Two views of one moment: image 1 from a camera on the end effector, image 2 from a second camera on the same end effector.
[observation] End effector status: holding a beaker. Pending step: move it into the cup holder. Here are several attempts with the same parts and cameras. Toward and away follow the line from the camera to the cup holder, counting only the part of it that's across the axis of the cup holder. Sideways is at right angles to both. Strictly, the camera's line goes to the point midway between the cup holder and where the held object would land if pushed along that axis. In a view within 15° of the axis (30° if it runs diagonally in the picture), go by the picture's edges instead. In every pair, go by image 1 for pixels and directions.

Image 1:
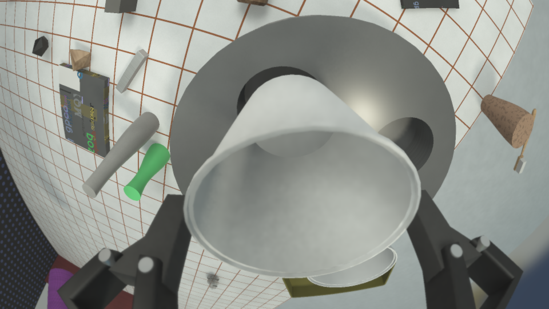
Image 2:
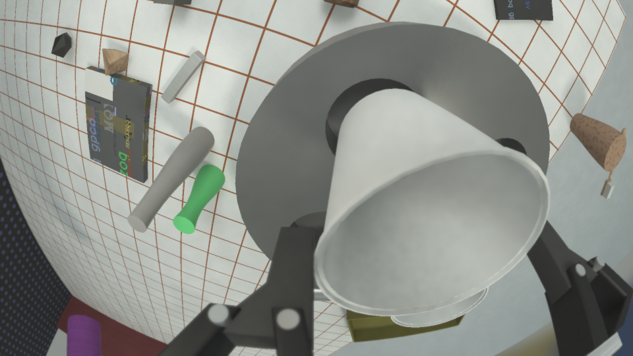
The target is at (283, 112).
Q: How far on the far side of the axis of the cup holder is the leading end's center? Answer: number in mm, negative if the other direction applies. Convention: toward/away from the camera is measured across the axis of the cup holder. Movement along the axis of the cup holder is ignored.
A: 0.8

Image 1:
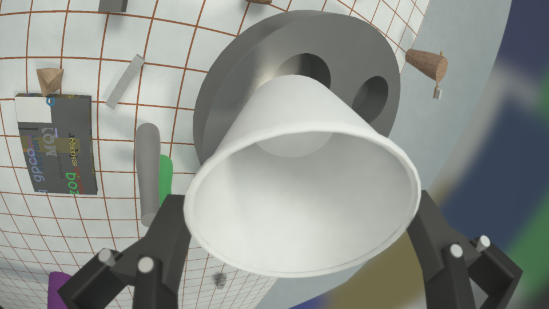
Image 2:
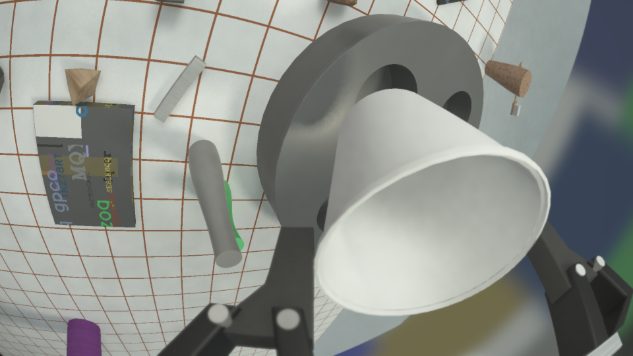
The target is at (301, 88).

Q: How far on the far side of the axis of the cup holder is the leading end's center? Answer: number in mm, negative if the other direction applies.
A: -25.5

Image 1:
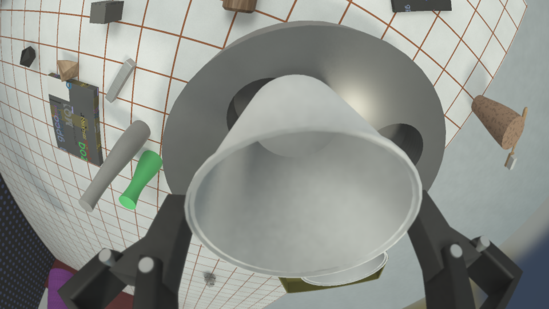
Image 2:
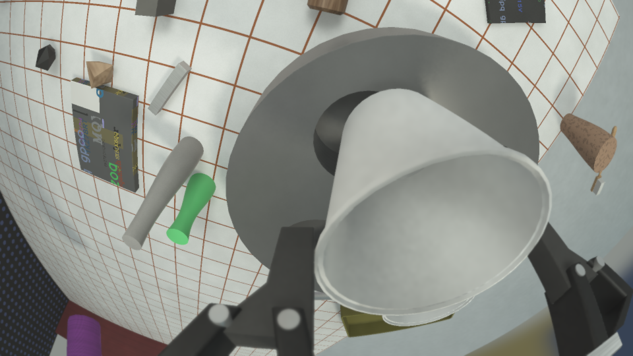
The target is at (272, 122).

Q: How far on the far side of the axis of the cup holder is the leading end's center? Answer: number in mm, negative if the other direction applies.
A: -4.5

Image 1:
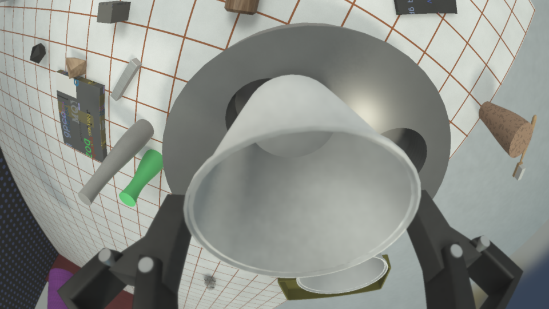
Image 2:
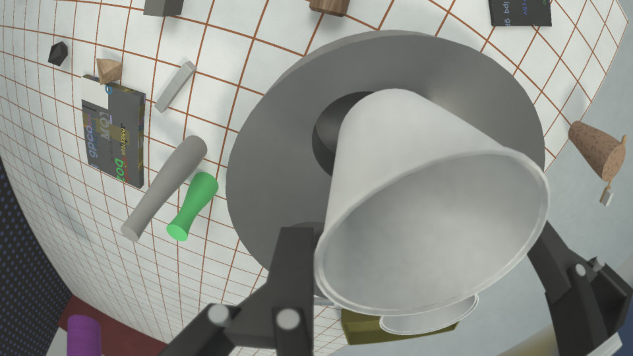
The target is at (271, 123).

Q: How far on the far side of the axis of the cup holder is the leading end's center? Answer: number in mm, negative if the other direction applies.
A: -5.9

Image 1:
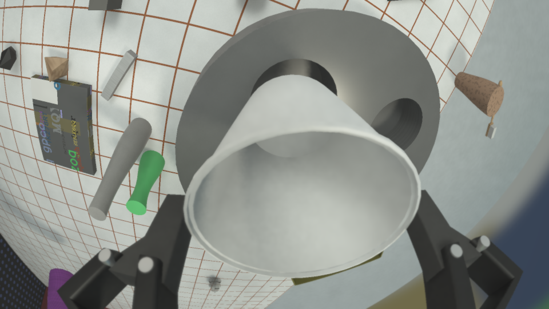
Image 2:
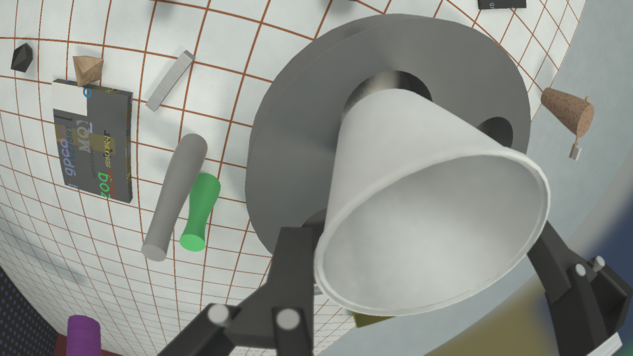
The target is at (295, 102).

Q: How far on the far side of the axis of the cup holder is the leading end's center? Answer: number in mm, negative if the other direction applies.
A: 0.6
